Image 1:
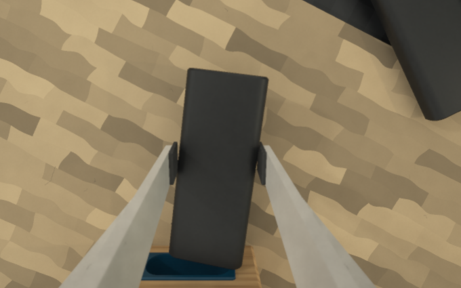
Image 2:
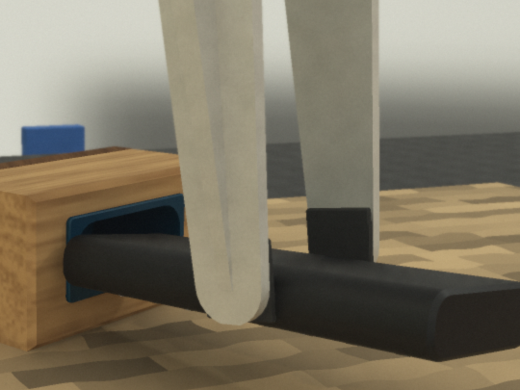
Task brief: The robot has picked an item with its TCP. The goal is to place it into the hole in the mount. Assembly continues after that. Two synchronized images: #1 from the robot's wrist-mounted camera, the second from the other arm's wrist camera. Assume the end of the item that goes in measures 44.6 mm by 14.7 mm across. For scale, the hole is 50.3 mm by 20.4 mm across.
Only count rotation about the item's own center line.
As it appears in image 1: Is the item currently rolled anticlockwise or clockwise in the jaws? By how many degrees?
clockwise, 8°

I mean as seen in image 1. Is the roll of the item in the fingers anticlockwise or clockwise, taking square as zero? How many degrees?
clockwise, 8°

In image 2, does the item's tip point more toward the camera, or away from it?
away
